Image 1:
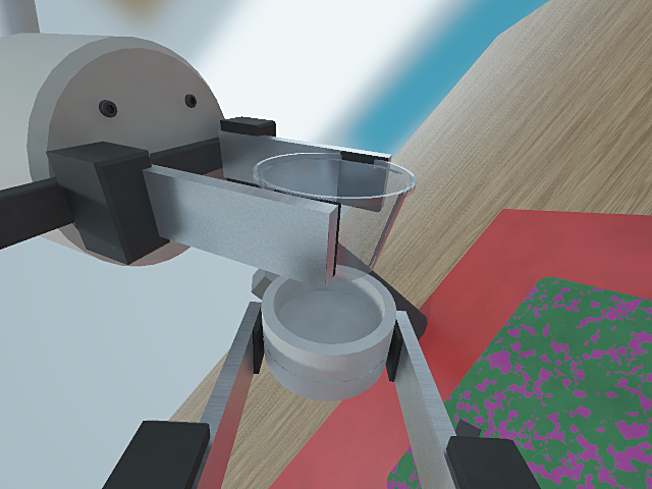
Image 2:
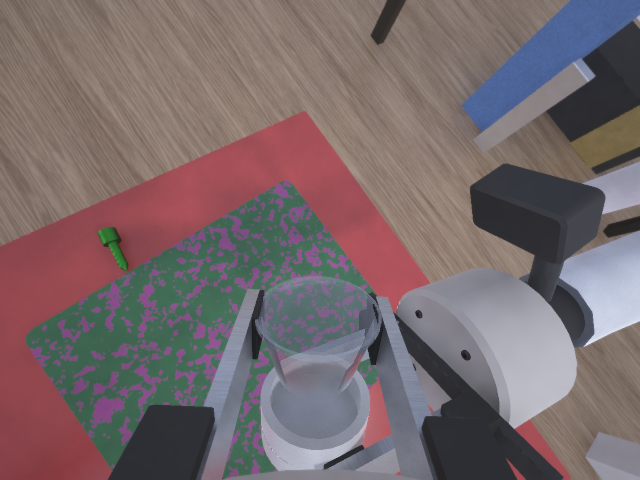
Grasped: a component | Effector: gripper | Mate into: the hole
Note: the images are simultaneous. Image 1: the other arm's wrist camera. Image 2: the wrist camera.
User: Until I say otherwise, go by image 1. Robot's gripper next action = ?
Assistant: It's lined up and straight, so push it straight in.
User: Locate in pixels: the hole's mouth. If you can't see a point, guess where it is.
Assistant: (329, 300)
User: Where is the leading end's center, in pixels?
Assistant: (329, 254)
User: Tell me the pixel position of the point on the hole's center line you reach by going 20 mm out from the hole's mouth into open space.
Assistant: (332, 255)
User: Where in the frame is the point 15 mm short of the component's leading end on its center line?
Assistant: (331, 215)
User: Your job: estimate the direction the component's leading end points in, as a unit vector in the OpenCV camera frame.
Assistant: [-0.06, 0.87, 0.48]
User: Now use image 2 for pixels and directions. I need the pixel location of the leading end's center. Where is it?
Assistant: (315, 365)
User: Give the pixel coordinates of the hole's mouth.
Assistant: (315, 392)
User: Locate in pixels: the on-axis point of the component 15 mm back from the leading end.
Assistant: (316, 338)
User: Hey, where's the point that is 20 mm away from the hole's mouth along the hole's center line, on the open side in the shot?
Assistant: (318, 360)
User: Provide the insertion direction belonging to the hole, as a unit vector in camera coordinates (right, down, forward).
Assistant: [-0.06, 0.91, 0.41]
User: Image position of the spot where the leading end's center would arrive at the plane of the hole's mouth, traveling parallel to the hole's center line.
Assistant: (312, 396)
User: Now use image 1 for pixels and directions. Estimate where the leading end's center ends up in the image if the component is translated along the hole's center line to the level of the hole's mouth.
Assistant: (326, 297)
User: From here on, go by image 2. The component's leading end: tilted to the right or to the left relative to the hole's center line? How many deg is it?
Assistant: 1° right
